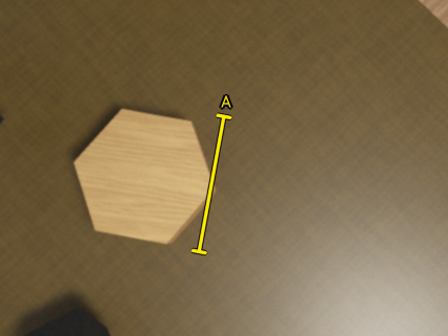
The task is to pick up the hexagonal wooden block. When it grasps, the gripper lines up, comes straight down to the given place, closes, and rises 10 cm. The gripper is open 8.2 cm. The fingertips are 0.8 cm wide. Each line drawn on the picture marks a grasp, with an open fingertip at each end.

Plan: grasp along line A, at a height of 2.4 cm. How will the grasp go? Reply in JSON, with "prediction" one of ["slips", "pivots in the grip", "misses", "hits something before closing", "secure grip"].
{"prediction": "slips"}
